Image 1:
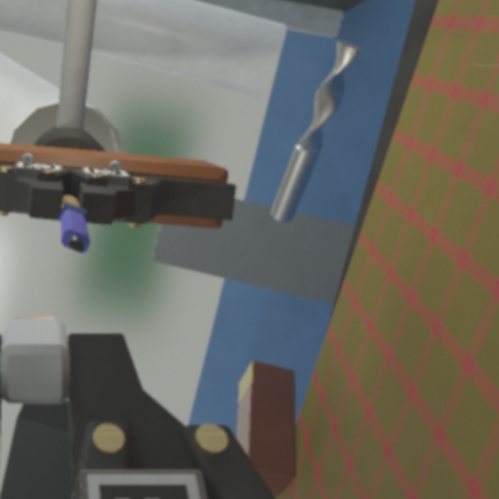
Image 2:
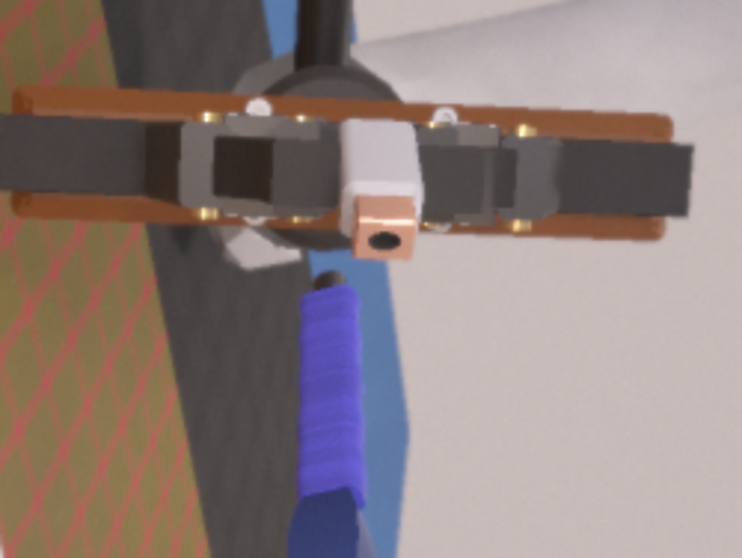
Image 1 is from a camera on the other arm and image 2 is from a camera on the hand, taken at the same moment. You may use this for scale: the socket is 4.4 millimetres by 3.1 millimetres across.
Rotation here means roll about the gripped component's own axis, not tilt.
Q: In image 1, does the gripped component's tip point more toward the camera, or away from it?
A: toward
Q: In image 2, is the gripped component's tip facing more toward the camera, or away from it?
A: away
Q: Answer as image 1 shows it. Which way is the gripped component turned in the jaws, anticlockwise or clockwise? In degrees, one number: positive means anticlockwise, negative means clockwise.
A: -17
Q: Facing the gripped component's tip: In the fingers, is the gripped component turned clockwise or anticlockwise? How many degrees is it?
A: clockwise, 17°
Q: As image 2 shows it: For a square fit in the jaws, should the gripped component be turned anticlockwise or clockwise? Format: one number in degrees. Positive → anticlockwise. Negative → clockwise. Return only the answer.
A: -17
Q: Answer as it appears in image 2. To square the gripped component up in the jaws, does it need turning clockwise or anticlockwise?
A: clockwise
